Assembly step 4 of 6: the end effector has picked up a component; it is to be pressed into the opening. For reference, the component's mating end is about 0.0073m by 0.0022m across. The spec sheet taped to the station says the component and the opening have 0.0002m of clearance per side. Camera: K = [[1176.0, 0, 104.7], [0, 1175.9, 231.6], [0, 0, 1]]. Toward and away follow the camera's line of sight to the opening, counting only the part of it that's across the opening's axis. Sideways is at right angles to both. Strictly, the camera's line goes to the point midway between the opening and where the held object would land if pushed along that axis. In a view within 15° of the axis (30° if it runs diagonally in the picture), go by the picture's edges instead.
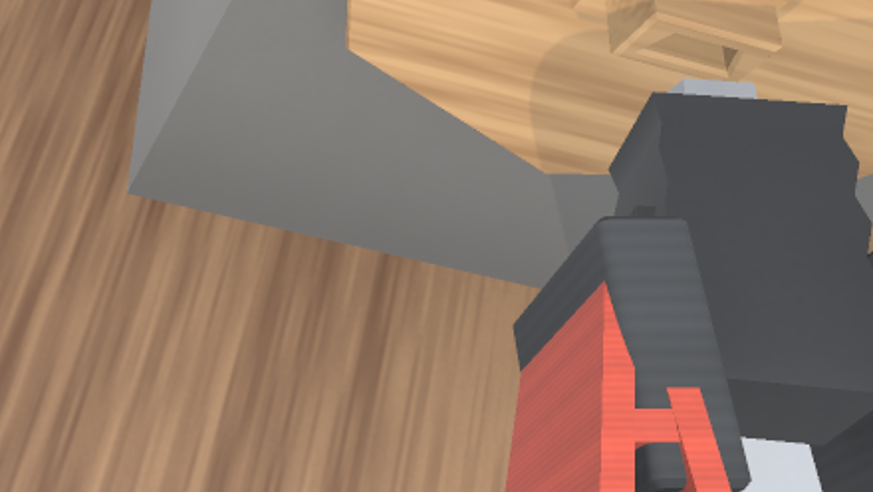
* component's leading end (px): (713, 88)
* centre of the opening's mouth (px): (695, 54)
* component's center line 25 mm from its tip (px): (752, 365)
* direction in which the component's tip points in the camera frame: [0.13, -0.87, 0.48]
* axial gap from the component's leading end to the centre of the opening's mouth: 2.2 mm
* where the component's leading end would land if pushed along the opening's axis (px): (710, 67)

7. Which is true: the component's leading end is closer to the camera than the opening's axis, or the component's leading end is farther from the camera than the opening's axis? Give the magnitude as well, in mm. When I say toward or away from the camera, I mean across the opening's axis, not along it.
farther, 2.2 mm

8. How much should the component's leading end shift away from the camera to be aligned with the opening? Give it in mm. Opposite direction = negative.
-2.2

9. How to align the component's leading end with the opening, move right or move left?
left

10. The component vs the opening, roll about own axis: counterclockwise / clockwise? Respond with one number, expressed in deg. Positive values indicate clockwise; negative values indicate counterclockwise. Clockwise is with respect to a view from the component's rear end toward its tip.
-18

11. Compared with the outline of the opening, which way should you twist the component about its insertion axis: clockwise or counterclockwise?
Twist it clockwise.
